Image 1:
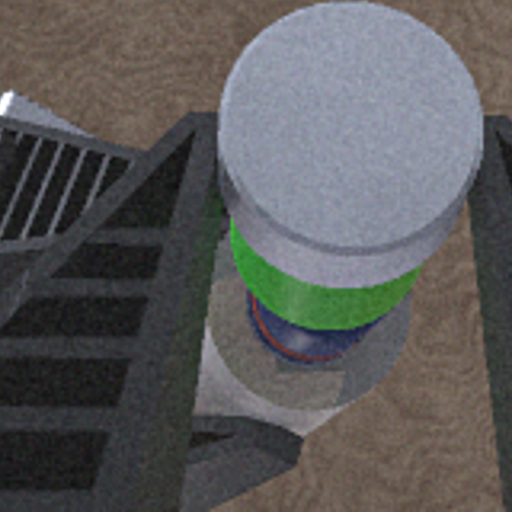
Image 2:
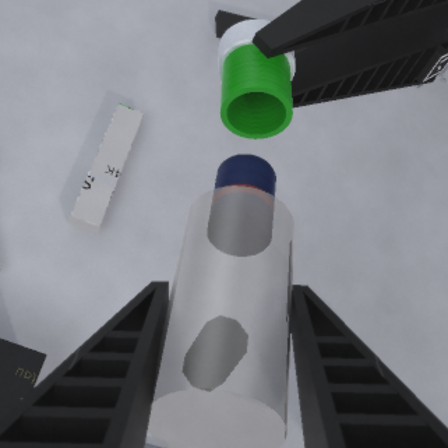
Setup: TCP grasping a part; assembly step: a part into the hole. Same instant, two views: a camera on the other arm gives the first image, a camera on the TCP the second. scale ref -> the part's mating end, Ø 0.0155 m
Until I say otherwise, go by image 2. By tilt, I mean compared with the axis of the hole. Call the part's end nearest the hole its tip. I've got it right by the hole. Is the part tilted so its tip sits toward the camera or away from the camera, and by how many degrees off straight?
Tip away from the camera, 6.7°
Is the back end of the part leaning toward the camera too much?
Yes
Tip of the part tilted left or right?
Right
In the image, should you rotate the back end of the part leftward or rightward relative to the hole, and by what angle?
Rightward, 4.2°
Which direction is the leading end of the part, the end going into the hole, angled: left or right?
right
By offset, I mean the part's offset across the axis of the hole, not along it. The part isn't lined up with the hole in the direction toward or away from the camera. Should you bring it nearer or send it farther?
Nearer
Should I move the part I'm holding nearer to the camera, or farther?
I should move it nearer.
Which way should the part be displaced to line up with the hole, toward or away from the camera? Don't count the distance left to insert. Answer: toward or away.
toward
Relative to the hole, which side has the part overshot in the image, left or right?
Left
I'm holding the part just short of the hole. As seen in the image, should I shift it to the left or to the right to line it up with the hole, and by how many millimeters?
To the right, 2.6 mm
